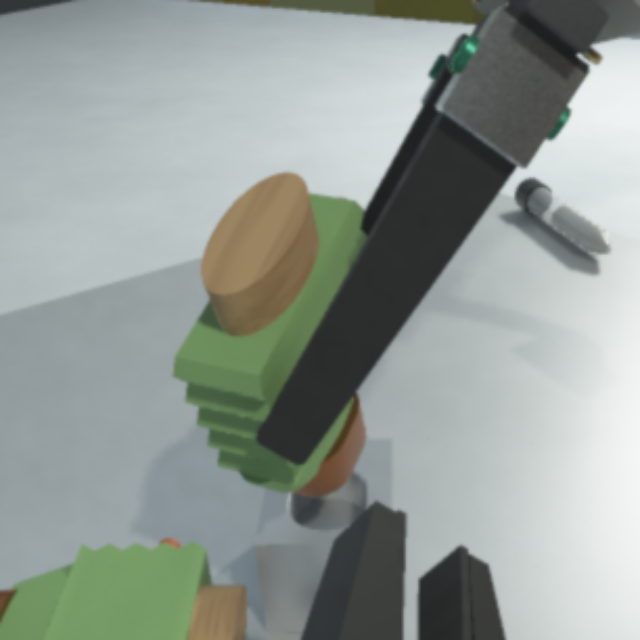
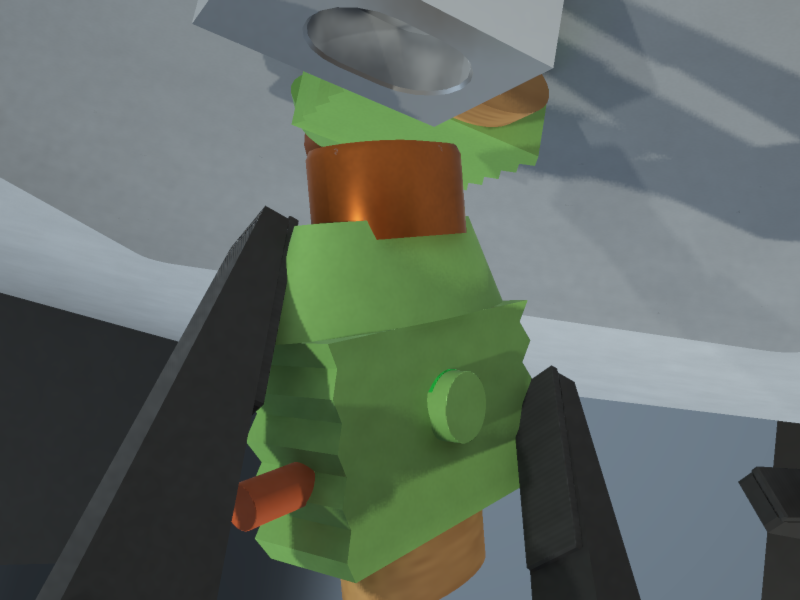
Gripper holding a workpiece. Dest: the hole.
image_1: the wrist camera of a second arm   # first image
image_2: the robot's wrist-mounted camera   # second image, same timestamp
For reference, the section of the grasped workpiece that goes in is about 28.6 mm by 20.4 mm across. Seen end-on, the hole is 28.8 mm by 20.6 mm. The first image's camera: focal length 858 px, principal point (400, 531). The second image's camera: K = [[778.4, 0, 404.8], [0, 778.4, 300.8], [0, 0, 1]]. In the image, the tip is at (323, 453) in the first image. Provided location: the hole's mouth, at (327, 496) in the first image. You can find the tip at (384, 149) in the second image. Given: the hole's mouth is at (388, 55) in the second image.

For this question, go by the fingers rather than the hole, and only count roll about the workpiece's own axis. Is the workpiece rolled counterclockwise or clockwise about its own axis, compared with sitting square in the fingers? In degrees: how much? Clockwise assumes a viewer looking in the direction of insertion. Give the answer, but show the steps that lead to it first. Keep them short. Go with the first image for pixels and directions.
Across its tip, its midline runs from (289, 445) to (357, 462)
Square in the fingers, that would run from (286, 458) to (359, 449)
So it's rolled about 24° clockwise
Answer: Clockwise, 24°

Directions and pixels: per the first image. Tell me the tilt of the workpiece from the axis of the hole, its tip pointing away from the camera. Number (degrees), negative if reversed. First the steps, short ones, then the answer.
If it were straight, the workpiece would be seen about 56° from end-on
It's seen about 37° from end-on
Its back end leans 56 - 37 = 19° closer to the camera, so its tip points farther from the camera
Answer: 19

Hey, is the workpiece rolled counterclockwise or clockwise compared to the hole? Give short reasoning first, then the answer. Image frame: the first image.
Across its tip, its midline runs from (289, 445) to (357, 462)
Matched to the hole, that would run from (286, 456) to (359, 451)
So it's rolled about 21° clockwise
Answer: Clockwise

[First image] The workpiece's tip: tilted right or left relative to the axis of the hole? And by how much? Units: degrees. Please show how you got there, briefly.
Tip at (323, 453)
50 mm back along its center line: (282, 319)
If it were straight, that would be at (311, 271)
The difference has a component of 30.5 px left
At about 4.58 px/mm, that's 30.5 / 4.58 = 6.7 mm
Its back end leans asin(6.7 / 50) = 8° that way, so its tip points right
Answer: Right, 8°

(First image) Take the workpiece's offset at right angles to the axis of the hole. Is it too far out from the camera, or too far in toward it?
Too far in toward the camera, 2.6 mm.

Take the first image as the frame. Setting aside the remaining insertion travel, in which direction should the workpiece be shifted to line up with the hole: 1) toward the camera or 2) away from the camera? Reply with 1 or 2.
2

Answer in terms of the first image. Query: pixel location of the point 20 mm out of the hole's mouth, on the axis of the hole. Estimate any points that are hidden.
(323, 435)

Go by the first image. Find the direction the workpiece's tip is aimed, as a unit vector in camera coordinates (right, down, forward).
[0.09, 0.50, 0.86]

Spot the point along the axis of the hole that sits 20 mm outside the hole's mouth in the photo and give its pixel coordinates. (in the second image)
(366, 166)

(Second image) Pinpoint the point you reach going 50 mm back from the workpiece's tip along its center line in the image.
(408, 444)

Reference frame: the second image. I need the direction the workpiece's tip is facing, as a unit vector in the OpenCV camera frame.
[-0.08, -0.99, -0.08]

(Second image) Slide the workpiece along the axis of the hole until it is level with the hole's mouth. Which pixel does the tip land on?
(401, 61)

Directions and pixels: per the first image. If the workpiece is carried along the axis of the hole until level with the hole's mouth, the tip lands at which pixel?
(326, 501)
